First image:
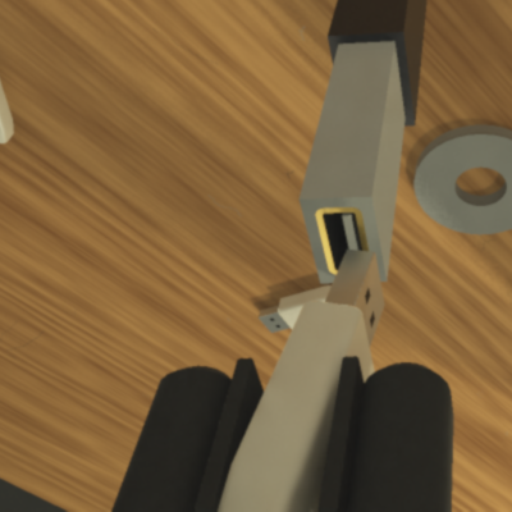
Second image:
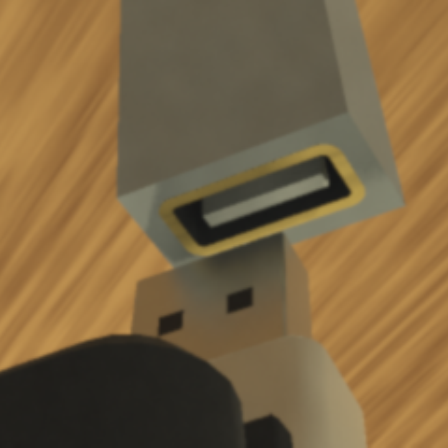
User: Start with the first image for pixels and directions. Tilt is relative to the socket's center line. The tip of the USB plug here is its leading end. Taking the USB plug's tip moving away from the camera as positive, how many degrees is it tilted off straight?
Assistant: -3°

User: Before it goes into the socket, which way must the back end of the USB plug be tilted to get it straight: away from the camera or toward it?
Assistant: The back end must be tilted 3° toward the camera.

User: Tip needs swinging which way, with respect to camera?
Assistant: Away from the camera.

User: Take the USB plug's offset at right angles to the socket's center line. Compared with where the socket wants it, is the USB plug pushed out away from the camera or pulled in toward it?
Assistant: Pushed out

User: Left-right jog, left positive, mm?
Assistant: 4.1 mm

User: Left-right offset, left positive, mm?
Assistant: -4.1 mm

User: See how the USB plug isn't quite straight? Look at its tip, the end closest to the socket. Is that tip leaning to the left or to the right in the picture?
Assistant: Right
